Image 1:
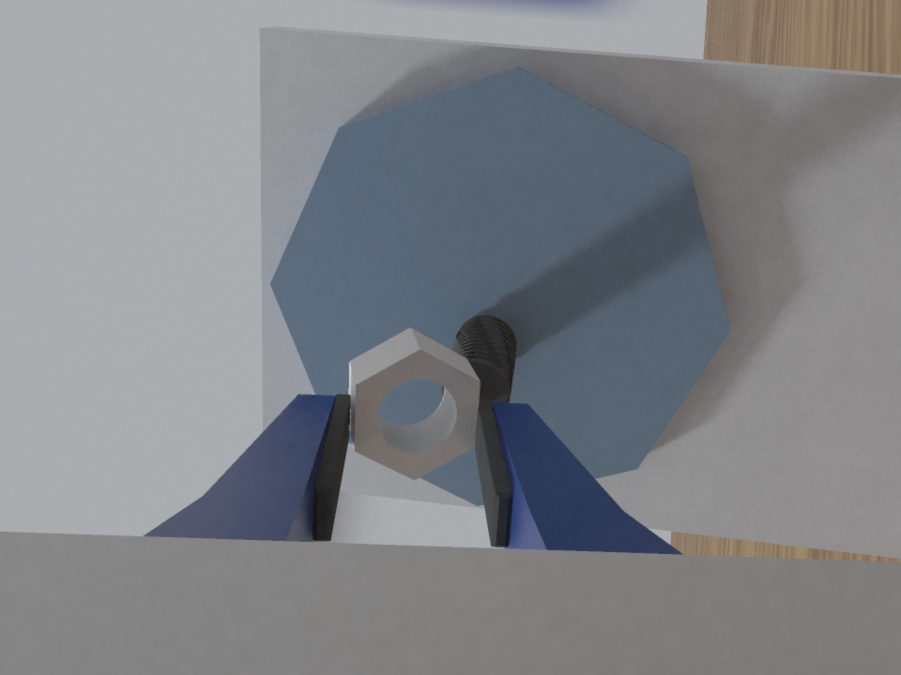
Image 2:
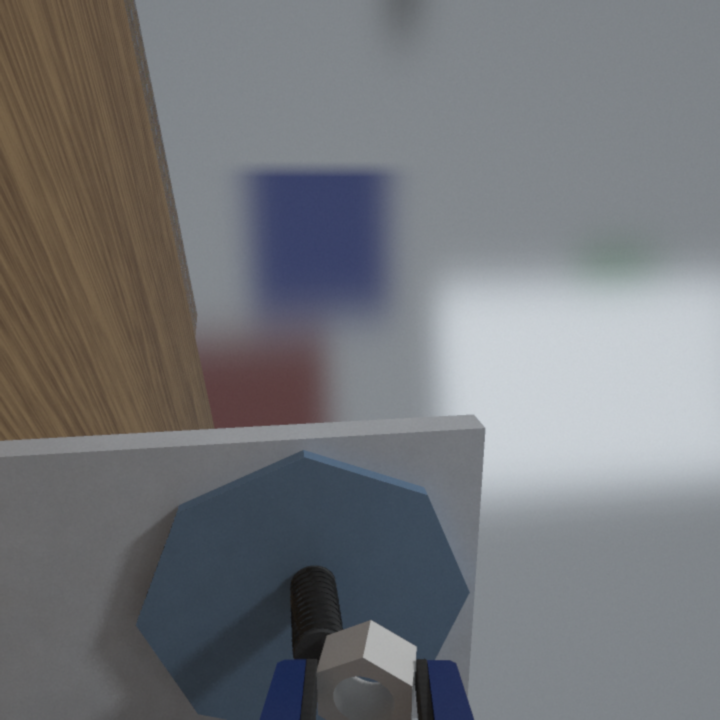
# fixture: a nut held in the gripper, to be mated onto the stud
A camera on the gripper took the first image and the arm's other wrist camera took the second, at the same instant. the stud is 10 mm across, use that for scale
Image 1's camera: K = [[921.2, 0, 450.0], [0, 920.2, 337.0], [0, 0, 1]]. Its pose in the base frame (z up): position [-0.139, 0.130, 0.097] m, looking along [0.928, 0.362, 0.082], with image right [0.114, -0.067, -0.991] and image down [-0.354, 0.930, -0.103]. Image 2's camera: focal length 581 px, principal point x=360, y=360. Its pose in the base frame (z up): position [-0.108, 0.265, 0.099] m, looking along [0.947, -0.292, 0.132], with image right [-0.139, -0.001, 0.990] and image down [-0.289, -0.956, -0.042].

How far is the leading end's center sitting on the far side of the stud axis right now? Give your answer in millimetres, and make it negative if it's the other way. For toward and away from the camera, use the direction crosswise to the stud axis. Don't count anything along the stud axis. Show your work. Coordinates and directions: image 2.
Image 2: leading end at x=371, y=660, stud at x=319, y=652
Image 1: leading end at x=407, y=390, stud at x=475, y=392
Let g be the gap along the axis, d the offset away from image 2's camera, and s the offset to the right in image 2
s ≈ 9.1 mm
In image 2 it looks 2.5 mm out along the axis: 0.69 g + 0.72 d - 0.04 s = 2.5
In image 1 it looks 1.7 mm out along the axis: 0.42 g - 0.88 d + 0.21 s = 1.7
Solving: g = 2.6 mm, d = 1.5 mm
=> 1.5
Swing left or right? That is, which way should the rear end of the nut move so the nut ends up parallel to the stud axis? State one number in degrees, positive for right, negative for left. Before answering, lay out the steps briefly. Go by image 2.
Leading end at x=371, y=660
10 mm back along its center line: x=362, y=708
If it were straight, that would be at x=381, y=707
The difference has a component of 18.8 px left
At about 6.12 px/mm, that's 18.8 / 6.12 = 3.1 mm
Its rear end leans asin(3.1 / 10) = 18° that way, so its leading end points right
=> 18
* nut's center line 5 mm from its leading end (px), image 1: x=413, y=405
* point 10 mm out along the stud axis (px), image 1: x=468, y=424
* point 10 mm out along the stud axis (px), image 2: x=323, y=698
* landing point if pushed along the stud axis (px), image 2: x=369, y=648
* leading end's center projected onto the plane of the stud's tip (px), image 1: x=410, y=382
